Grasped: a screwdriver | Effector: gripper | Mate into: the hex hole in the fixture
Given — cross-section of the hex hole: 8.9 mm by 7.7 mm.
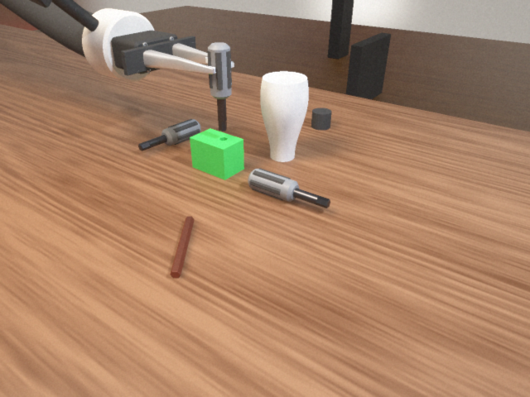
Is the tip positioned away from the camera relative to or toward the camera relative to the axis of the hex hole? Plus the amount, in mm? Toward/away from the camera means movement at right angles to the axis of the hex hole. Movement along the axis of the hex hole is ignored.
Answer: Can't tell exactly from this view: somewhere between 3.0 mm toward and 8.0 mm away. A closer look or another angle would help.
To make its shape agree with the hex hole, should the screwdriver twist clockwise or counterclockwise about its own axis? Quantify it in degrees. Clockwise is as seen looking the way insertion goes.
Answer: Can't tell exactly from this view: probably between 9° clockwise and 44° counterclockwise. A closer look or another angle would help.
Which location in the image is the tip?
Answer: x=222, y=129
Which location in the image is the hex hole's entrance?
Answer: x=223, y=139
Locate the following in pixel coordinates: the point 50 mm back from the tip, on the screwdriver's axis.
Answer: x=220, y=78
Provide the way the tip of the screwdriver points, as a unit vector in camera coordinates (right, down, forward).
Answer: [0.00, 0.85, 0.53]
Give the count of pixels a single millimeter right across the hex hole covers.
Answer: 1.0
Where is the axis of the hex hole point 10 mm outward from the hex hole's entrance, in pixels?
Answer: x=222, y=129
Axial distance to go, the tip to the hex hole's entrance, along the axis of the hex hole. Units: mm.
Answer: 9.7 mm
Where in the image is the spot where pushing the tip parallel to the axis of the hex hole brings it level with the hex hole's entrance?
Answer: x=223, y=139
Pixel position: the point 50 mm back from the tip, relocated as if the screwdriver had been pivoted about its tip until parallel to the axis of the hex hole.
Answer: x=220, y=78
